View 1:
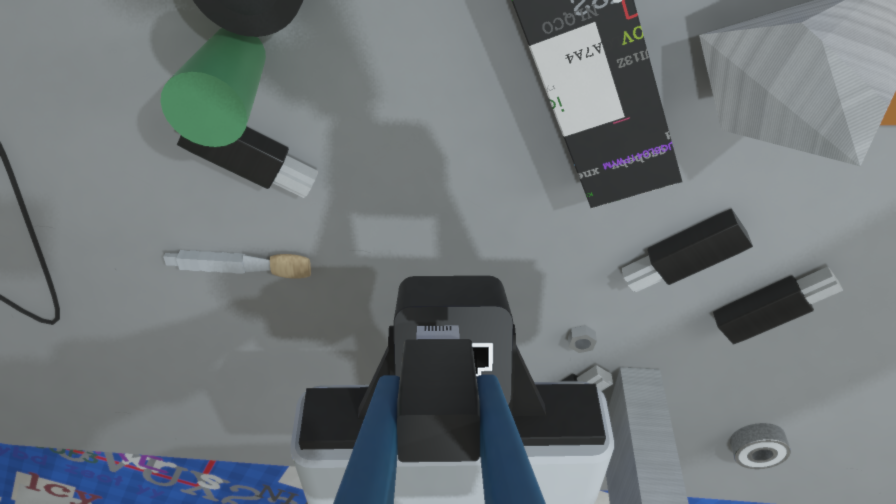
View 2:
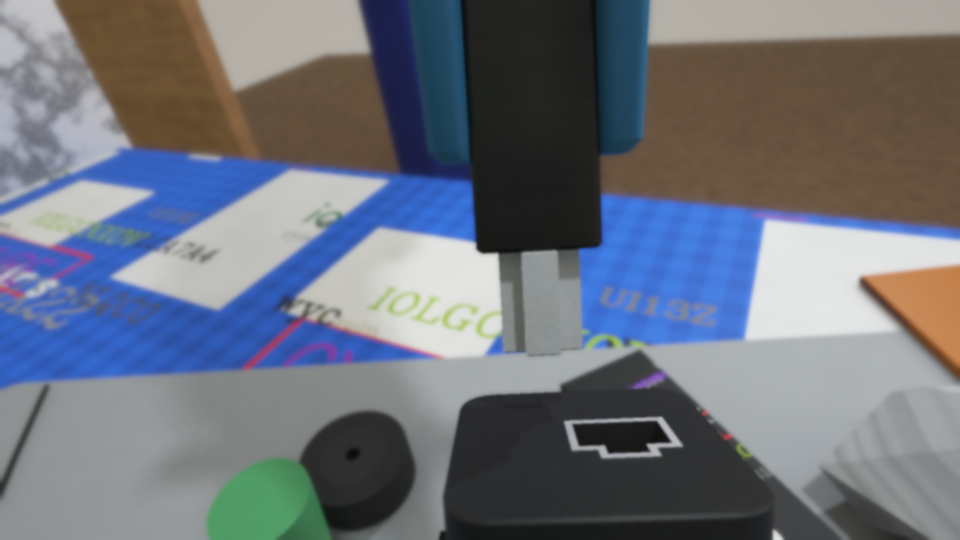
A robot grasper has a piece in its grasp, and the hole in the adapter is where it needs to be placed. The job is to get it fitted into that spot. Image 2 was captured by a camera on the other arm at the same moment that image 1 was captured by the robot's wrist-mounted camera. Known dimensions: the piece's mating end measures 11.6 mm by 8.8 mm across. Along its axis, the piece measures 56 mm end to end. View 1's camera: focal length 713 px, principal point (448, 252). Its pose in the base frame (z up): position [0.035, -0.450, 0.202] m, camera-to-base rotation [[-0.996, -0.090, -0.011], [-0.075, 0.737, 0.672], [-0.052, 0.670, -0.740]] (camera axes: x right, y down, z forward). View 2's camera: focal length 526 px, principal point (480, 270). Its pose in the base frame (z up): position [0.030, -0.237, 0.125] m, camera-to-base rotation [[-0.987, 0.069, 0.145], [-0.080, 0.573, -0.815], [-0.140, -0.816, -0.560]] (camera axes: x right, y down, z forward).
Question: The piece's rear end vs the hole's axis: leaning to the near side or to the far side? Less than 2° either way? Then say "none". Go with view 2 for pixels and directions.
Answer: none
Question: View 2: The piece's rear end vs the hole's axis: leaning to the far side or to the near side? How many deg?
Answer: 0°
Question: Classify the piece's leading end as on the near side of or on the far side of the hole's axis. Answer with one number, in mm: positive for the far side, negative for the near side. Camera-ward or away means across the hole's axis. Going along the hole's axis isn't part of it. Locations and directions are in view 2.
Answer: 9
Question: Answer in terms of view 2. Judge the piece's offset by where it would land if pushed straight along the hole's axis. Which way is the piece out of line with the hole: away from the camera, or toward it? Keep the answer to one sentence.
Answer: It is out of line away from the camera.
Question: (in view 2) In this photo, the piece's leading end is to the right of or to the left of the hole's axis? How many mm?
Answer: left, 11 mm
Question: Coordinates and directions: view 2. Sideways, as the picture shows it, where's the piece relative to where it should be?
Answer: Too far left
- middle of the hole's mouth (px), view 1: (469, 357)
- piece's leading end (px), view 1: (437, 336)
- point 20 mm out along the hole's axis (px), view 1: (472, 387)
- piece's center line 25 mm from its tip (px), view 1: (438, 374)
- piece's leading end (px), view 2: (541, 345)
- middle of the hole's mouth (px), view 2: (619, 433)
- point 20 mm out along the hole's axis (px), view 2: (615, 286)
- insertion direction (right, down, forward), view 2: [0.06, 0.99, 0.14]
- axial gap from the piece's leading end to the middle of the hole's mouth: 10 mm
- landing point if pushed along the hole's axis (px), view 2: (543, 404)
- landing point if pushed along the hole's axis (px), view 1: (437, 324)
